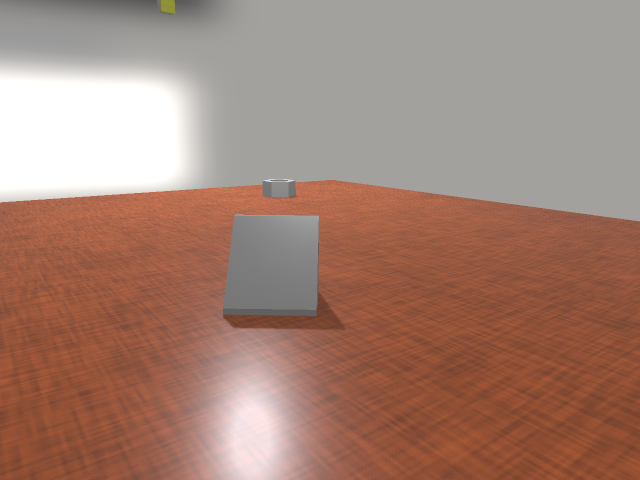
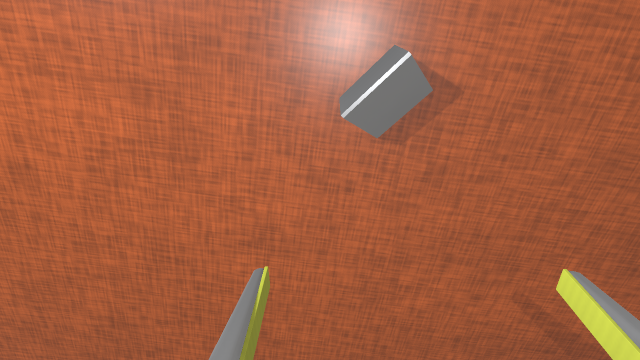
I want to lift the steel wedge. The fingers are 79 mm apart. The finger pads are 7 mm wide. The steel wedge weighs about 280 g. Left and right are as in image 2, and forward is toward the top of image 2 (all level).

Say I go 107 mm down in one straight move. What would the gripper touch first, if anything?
Nothing
